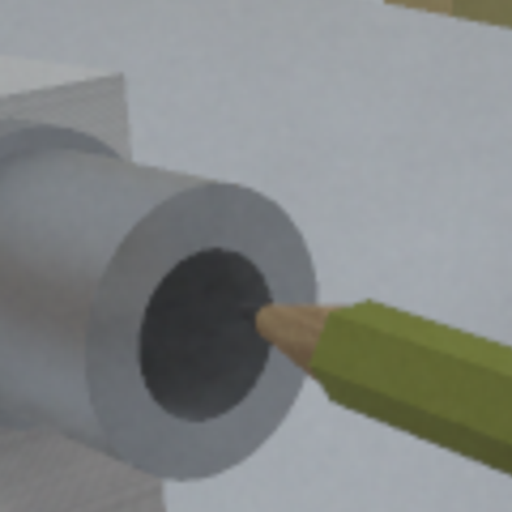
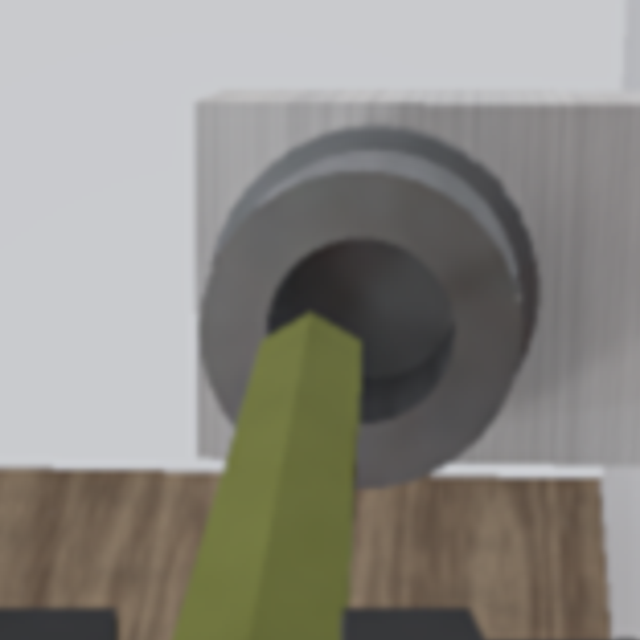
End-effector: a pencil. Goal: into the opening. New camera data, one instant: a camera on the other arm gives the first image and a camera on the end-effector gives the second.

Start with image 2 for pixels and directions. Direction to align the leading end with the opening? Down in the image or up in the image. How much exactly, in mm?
0.1 mm up
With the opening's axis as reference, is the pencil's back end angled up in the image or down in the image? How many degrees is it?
1 degree down
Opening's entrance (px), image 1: (208, 336)
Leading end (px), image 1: (242, 310)
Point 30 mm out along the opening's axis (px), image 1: (455, 417)
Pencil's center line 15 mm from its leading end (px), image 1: (360, 354)
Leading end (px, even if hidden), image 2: (315, 340)
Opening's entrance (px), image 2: (360, 332)
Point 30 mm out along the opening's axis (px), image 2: (341, 387)
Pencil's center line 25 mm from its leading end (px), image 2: (306, 395)
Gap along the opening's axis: 5.1 mm
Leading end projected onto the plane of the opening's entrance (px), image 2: (319, 332)
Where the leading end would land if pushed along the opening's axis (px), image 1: (205, 299)
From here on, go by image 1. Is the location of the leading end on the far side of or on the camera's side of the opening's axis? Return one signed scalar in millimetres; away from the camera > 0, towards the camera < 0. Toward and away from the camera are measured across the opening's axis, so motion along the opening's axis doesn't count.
-1.6
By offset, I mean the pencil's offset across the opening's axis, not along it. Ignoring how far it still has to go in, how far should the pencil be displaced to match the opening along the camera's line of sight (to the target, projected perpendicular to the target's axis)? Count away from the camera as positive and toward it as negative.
+1.6 mm
